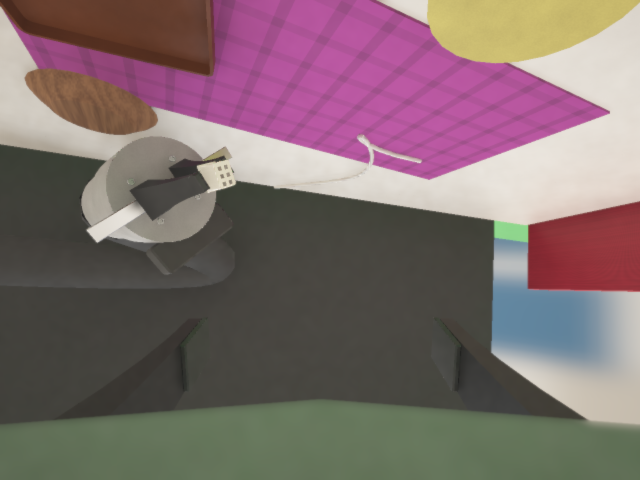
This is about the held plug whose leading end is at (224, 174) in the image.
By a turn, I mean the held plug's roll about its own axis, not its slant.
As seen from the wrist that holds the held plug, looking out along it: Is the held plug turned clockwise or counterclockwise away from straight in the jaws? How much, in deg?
15.3 degrees counterclockwise
